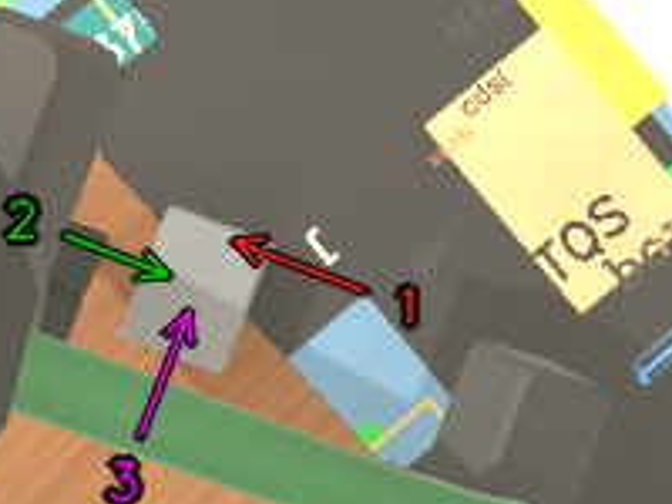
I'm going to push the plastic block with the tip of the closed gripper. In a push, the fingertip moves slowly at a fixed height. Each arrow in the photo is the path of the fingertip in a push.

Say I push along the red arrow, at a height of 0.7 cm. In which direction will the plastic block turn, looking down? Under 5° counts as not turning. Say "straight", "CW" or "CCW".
CCW
